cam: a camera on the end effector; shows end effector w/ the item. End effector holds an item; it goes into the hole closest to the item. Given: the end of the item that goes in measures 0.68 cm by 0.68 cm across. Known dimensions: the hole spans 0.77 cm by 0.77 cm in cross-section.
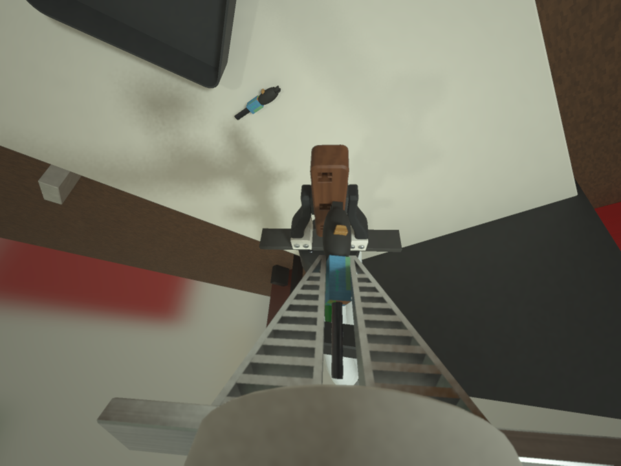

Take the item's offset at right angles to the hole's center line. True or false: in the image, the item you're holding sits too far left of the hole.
False
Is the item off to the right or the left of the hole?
It's off to the right.
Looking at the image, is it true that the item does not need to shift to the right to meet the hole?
Yes
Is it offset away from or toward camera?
Toward
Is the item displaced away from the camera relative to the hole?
No
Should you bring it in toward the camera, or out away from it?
Out away from it
